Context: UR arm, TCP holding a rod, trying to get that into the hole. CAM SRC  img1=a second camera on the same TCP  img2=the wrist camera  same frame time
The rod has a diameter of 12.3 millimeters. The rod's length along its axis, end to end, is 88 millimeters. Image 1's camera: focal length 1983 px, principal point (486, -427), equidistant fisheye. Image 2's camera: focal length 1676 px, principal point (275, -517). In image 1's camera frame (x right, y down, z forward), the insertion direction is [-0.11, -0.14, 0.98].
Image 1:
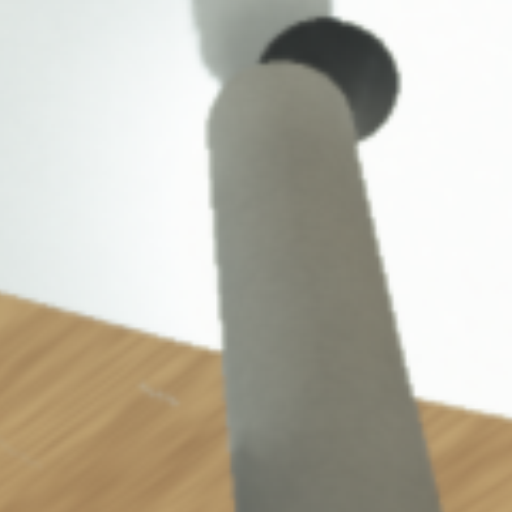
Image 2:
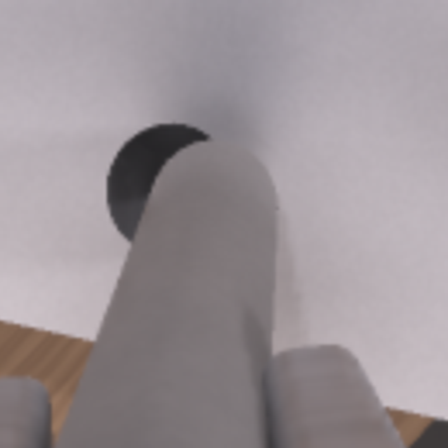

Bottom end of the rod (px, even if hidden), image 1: (277, 119)
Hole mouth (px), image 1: (327, 85)
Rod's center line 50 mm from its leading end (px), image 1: (332, 483)
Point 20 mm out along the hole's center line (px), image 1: (336, 183)
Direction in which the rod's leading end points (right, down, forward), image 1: [-0.16, -0.20, 0.97]
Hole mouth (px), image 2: (170, 189)
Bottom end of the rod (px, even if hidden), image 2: (214, 204)
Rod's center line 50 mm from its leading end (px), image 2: (179, 376)
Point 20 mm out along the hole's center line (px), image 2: (166, 253)
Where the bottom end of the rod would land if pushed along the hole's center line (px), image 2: (214, 183)
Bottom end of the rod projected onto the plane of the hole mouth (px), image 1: (276, 87)
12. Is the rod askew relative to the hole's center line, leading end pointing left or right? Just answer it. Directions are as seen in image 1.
Left
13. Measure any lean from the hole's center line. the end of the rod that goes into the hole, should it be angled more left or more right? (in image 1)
right
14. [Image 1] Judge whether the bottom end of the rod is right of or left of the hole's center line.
Left
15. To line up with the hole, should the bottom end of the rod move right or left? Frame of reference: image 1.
Right
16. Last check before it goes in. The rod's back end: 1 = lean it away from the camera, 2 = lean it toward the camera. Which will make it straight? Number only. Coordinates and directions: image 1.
2
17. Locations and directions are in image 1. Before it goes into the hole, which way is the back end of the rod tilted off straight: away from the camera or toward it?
The back end is tilted 4° away from the camera.
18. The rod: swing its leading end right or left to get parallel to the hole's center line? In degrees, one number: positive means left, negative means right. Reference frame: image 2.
3
